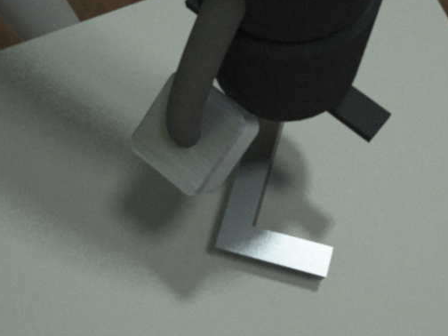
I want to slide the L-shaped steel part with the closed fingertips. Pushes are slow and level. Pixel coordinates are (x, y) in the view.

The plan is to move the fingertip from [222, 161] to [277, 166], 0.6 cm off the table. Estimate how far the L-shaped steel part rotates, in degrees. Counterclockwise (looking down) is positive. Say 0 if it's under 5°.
-28
